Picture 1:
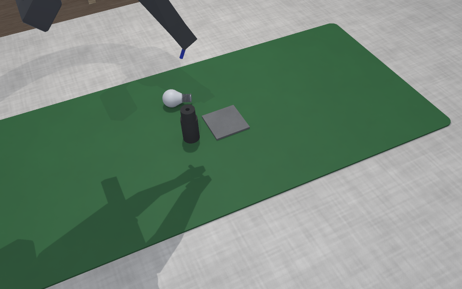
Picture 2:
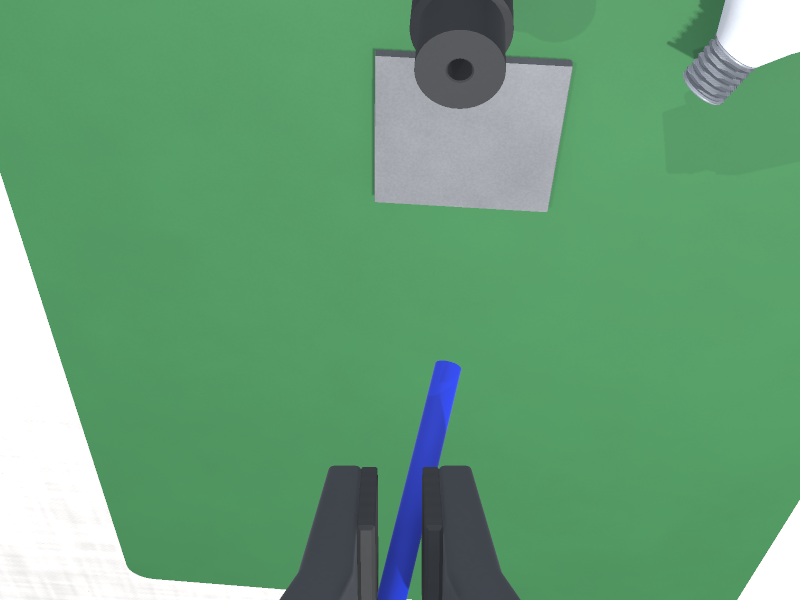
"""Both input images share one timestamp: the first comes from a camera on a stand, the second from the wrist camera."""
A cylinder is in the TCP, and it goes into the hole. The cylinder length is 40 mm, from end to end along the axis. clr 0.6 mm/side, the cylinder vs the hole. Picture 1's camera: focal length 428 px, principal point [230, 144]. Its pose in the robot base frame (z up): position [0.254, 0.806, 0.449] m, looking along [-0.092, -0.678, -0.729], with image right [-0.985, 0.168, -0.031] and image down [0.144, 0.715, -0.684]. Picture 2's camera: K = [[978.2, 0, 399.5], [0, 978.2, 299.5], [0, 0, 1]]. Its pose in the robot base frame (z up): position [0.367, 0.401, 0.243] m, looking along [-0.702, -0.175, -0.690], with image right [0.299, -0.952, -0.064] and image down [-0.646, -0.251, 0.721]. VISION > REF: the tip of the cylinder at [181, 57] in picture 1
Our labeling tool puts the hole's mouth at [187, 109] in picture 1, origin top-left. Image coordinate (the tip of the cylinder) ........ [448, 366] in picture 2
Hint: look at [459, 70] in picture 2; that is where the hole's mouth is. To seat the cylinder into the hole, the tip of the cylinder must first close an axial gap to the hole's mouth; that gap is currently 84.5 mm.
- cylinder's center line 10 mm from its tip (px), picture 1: [183, 51]
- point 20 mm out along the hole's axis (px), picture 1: [185, 98]
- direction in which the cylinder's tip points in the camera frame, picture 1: [-0.32, 0.63, 0.71]
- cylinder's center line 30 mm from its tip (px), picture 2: [404, 546]
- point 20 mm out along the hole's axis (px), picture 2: [457, 124]
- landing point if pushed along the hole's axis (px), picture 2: [459, 75]
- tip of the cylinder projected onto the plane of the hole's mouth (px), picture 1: [188, 109]
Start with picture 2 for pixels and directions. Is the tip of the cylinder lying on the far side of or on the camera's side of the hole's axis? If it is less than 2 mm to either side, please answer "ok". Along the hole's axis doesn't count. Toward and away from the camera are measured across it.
ok
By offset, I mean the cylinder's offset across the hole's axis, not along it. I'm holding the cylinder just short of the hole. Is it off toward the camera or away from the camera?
It's off away from the camera.
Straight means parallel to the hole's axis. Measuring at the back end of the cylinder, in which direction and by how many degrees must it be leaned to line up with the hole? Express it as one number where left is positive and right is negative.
-11°
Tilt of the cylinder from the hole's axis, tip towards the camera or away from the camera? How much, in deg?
towards, 18°
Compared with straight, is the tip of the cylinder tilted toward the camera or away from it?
The tip is tilted 18° toward the camera.
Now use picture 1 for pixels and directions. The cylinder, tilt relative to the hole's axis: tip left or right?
left
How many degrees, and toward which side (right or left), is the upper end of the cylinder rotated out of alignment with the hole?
20° to the right
